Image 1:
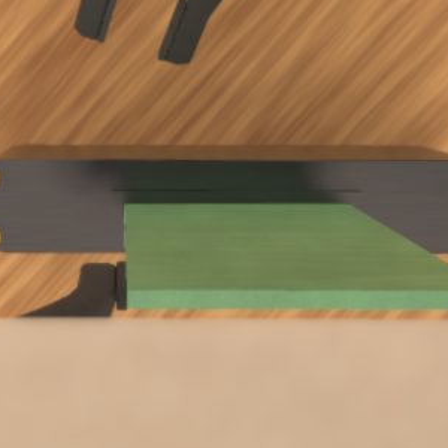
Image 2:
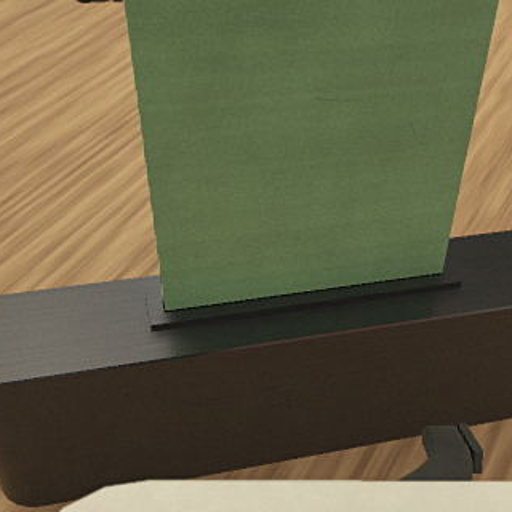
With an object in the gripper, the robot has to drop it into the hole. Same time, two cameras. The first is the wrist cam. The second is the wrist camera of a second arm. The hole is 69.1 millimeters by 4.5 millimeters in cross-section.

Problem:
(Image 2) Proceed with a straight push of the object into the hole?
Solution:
Yes. It's lined up and straight, so slide it straight in.
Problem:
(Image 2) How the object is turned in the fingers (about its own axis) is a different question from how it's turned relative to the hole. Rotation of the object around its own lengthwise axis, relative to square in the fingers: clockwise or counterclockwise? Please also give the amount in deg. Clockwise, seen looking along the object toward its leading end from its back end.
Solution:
0 degrees
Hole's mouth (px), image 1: (236, 209)
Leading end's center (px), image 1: (236, 210)
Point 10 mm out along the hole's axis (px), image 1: (241, 216)
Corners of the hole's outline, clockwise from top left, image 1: (123, 202), (349, 202), (348, 217), (122, 216)
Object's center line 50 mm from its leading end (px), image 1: (266, 247)
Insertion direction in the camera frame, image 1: [0.01, -0.20, 0.98]
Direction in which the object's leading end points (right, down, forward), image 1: [0.01, -0.20, 0.98]
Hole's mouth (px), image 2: (307, 286)
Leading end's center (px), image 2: (307, 286)
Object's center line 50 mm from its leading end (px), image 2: (316, 89)
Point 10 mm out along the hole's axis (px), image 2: (309, 253)
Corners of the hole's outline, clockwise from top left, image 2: (161, 300), (437, 263), (443, 274), (164, 312)
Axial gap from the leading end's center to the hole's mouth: 0.2 mm
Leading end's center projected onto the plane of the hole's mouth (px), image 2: (307, 286)
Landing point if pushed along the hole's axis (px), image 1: (236, 209)
